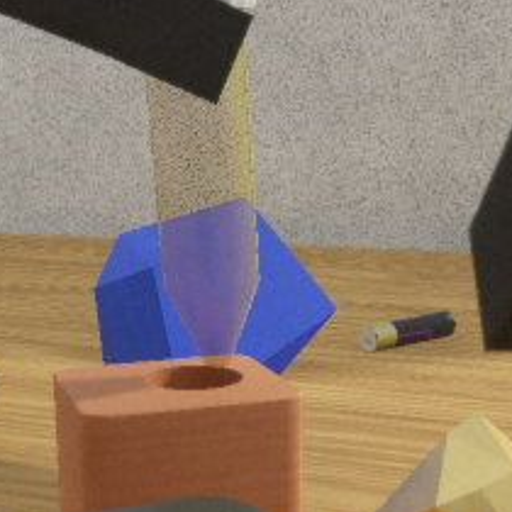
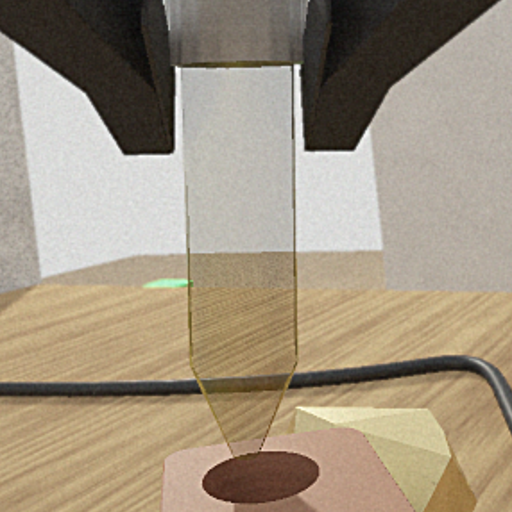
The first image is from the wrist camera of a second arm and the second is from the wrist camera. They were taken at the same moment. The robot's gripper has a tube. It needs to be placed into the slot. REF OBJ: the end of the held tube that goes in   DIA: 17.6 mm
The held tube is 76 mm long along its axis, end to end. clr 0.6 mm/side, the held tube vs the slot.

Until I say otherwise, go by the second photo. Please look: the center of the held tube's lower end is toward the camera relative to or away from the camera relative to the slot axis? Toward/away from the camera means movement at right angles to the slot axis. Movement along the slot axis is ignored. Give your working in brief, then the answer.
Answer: The second photo: tip at (245, 453), slot at (260, 475)
The first photo: tip at (217, 364), slot at (193, 377)
Let g be the gap along the axis, d the offset away from the second photo's camera, and s the offset to the right in the second photo
s ≈ -2.0 mm
In the second photo it looks 3.5 mm out along the axis: 0.92 g + 0.4 d = 3.5
In the first photo it looks 4.7 mm across the axis (right is positive): 0.97 d + 0.22 s = 4.7
Solving: g = 1.5 mm, d = 5.3 mm
Answer: away
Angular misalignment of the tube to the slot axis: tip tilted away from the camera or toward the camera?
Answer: away
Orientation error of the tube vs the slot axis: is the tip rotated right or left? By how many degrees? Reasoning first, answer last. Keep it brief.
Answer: Tip at (245, 453)
50 mm back along its center line: (239, 152)
If it were straight, that would be at (211, 153)
The difference has a component of 27.2 px right
At about 6.23 px/mm, that's 27.2 / 6.23 = 4.4 mm
Its tail end leans asin(4.4 / 50) = 5° that way, so its tip points left
Answer: left, 5°
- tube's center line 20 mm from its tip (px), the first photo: (210, 261)
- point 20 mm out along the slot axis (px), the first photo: (191, 271)
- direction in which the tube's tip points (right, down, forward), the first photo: [0.08, 0.93, 0.36]
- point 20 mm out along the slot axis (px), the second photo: (246, 350)
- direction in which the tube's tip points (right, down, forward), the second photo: [0.02, 0.99, 0.10]
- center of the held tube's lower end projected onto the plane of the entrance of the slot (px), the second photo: (246, 463)
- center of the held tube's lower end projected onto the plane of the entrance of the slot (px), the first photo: (217, 372)
